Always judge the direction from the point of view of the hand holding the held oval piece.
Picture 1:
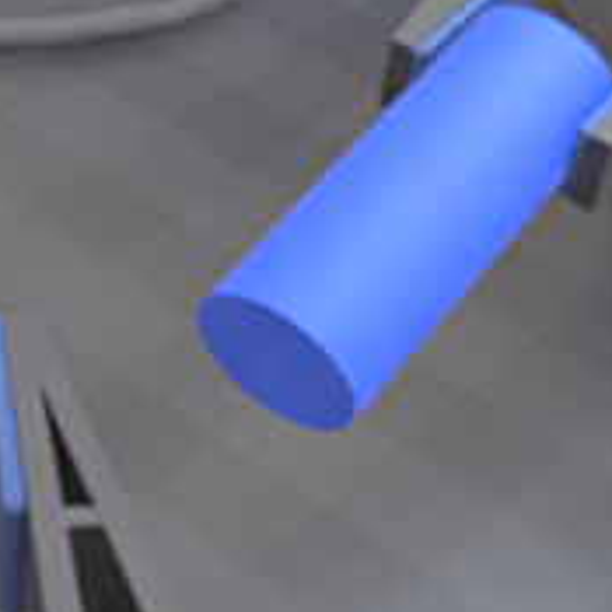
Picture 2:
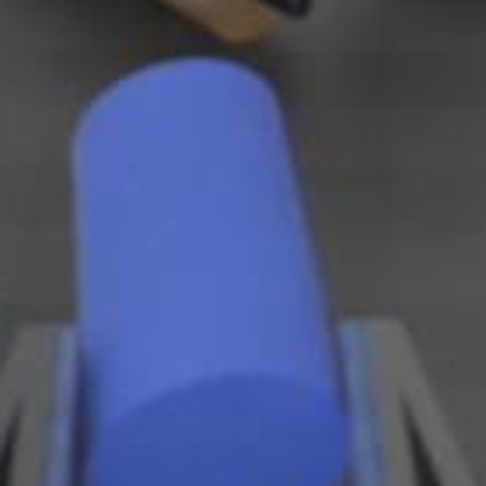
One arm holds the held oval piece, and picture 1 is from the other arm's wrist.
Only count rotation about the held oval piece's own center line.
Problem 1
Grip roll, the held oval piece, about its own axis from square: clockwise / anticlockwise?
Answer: anticlockwise
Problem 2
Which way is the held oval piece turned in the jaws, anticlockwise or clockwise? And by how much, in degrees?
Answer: anticlockwise, 16.3°
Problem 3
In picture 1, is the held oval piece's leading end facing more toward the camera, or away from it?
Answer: toward
